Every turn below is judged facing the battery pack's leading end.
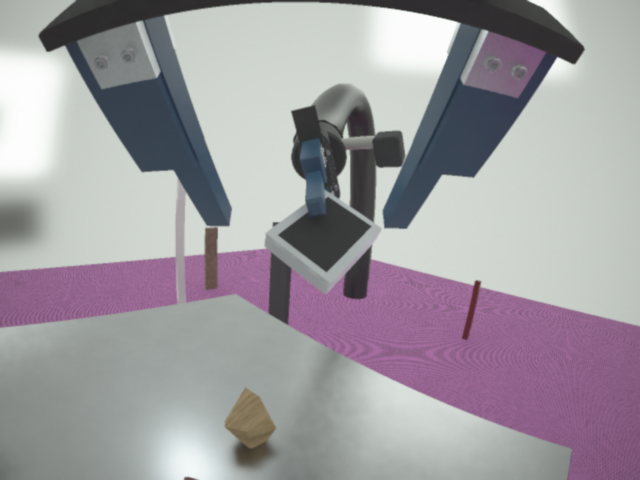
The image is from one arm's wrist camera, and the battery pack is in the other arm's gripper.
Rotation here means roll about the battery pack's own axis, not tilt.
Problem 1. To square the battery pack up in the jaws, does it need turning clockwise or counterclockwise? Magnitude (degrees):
Counterclockwise, 31 degrees
